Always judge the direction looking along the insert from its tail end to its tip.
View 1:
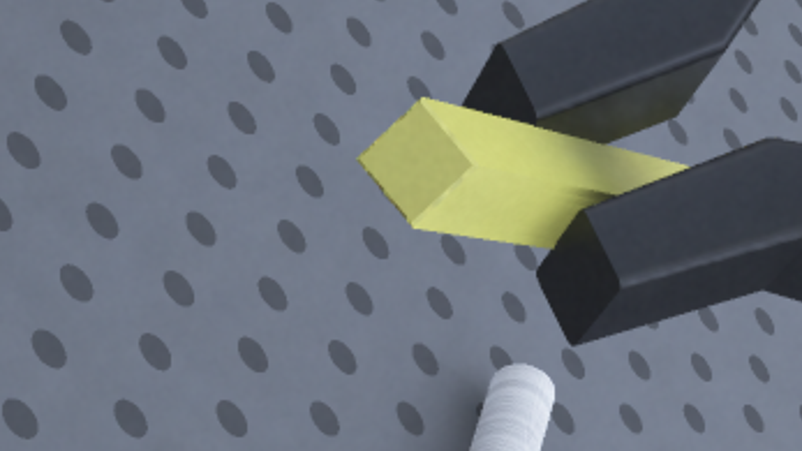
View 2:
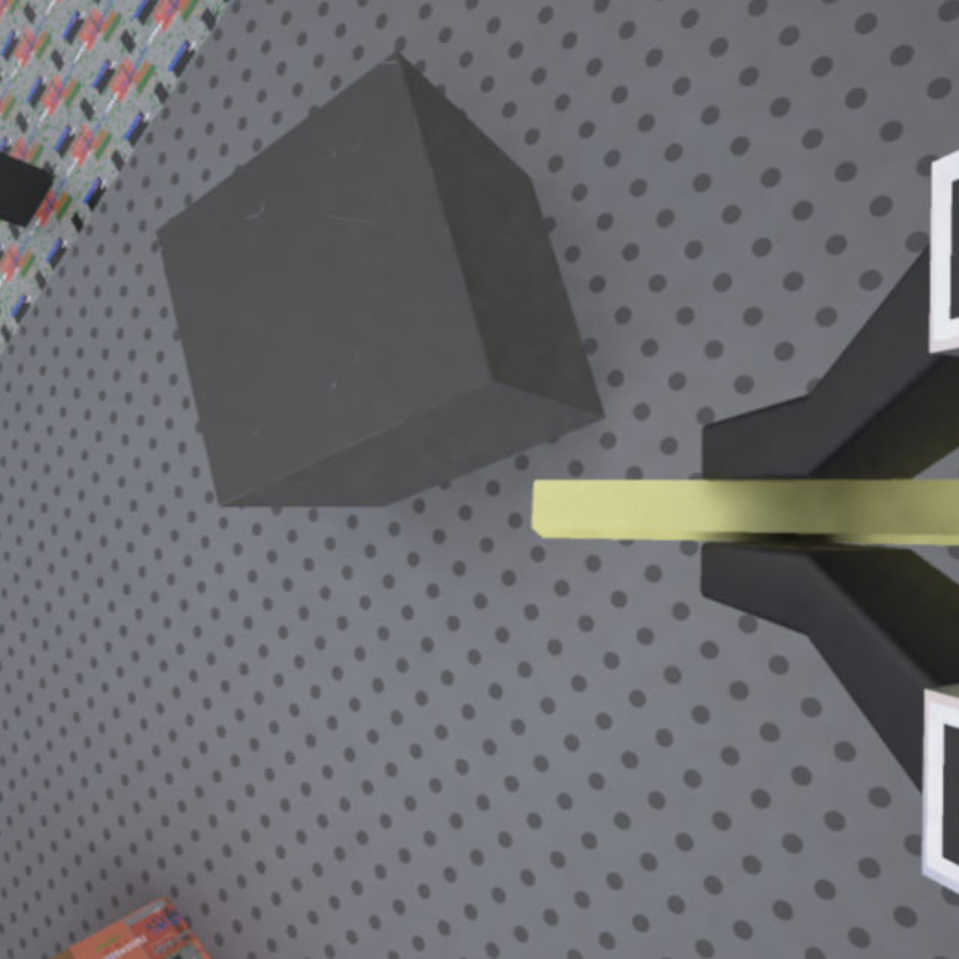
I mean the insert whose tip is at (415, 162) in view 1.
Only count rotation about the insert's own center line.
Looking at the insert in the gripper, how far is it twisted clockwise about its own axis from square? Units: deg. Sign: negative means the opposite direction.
+13
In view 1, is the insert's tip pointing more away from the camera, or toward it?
Toward
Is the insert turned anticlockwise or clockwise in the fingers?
Clockwise
